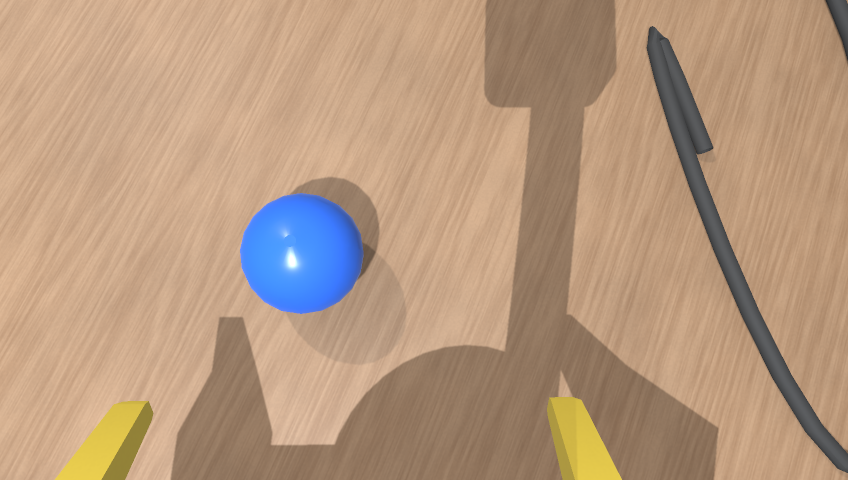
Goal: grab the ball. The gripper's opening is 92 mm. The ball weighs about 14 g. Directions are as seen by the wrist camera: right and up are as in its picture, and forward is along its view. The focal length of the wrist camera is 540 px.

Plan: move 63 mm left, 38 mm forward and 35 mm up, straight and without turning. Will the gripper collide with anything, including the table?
Yes

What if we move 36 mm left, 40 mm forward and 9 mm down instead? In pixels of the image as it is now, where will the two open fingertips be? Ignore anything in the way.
(98, 396) and (399, 393)

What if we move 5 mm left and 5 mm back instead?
(118, 413) and (532, 409)

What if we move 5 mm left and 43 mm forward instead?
(203, 364) and (499, 362)

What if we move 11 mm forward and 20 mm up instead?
(173, 313) and (538, 310)

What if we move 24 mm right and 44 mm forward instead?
(299, 363) and (592, 361)

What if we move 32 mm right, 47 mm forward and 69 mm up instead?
(327, 144) and (614, 144)
